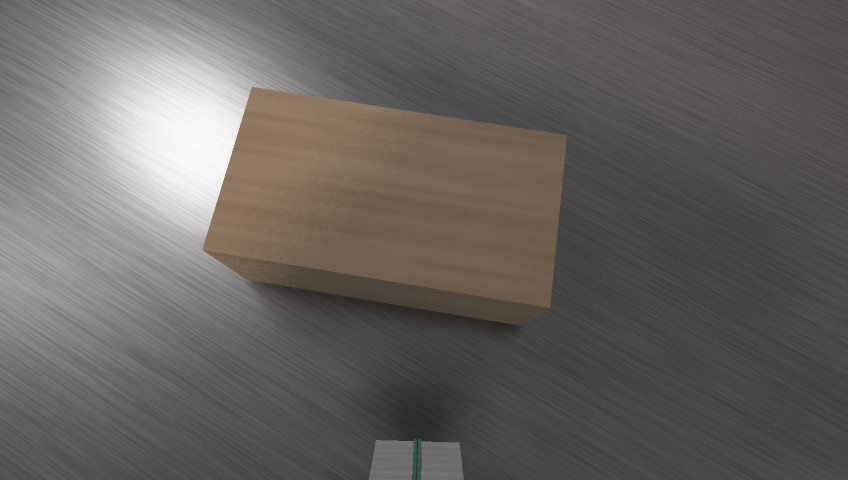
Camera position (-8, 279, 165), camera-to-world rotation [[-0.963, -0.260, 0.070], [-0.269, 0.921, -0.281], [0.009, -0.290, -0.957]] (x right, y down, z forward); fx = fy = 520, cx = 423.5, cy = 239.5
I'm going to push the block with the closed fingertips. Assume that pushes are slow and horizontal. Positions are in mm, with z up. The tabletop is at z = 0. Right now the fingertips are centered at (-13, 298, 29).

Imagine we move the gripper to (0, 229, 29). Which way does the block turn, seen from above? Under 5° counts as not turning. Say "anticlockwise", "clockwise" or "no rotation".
anticlockwise
